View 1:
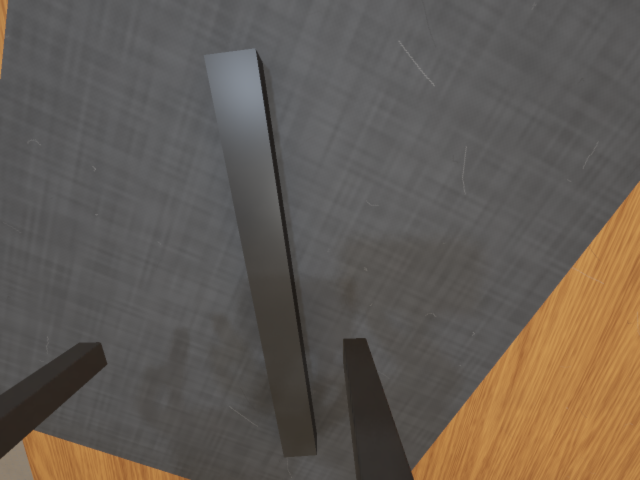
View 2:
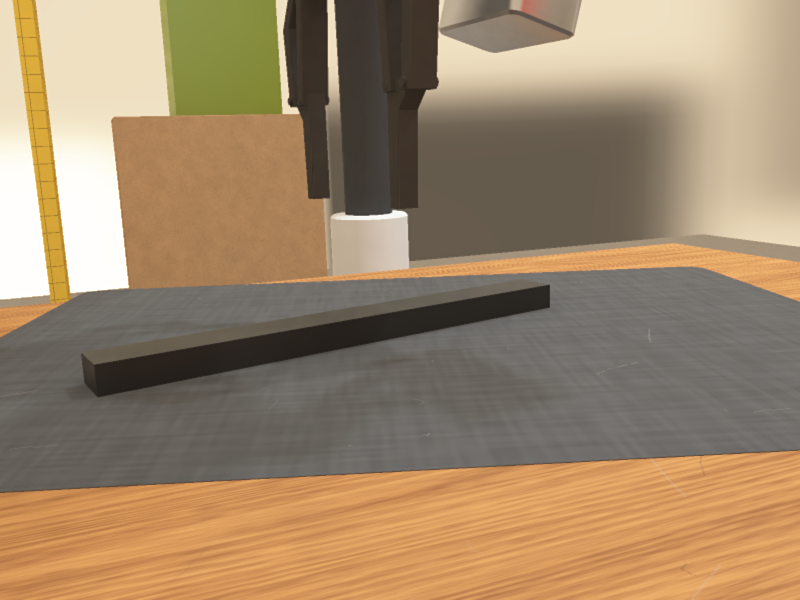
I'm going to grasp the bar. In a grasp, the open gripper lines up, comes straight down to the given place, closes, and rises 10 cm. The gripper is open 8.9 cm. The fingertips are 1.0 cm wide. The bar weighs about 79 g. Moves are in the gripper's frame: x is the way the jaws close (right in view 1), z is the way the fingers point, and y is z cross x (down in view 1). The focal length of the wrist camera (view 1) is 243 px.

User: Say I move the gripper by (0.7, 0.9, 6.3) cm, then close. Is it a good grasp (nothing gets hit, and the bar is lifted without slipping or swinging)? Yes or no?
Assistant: Yes

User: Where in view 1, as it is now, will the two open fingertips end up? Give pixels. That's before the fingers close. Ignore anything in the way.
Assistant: (205, 294) and (345, 292)
